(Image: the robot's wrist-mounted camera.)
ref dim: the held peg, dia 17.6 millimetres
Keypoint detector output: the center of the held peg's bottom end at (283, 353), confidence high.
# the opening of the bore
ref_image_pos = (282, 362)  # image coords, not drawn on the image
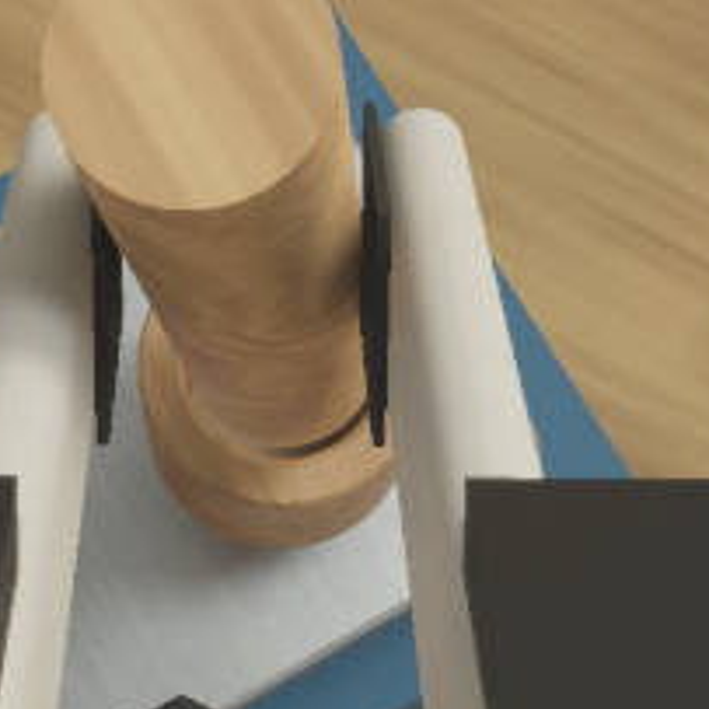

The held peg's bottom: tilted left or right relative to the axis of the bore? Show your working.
Bottom at (283, 353)
50 mm back along its center line: (243, 229)
If it were straight, that would be at (294, 190)
The difference has a component of 51.6 px left
At about 13.43 px/mm, that's 51.6 / 13.43 = 3.8 mm
Its top leans asin(3.8 / 50) = 4° that way, so its bottom points right
So: Right
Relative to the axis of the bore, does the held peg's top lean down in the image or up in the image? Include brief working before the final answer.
Bottom at (283, 353)
50 mm back along its center line: (243, 229)
If it were straight, that would be at (294, 190)
The difference has a component of 37.3 px down in the image
At about 12.82 px/mm, that's 37.3 / 12.82 = 2.9 mm
Its top leans asin(2.9 / 50) = 3° that way, so its bottom points up in the image
So: Down
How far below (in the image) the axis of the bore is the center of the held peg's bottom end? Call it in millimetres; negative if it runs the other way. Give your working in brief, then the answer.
Bottom at (283, 353), bore at (282, 362)
Gap along the axis ≈ 11.0 mm
Pushed straight in, it lands at (281, 381)
Its miss has a component of 19.0 px down in the image
Scale that way ≈ 9.96 px/mm
Offset = 19.0 / 9.96 = 1.9 mm
So: 1.9
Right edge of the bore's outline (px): (379, 361)
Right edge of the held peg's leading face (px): (377, 351)
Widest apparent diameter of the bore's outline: 195 px
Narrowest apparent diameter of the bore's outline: 188 px
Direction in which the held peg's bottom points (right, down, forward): [0.09, 0.25, 0.96]
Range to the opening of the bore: 24.6 cm
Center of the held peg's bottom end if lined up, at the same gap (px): (284, 333)
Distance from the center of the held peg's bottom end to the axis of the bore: 1.9 mm
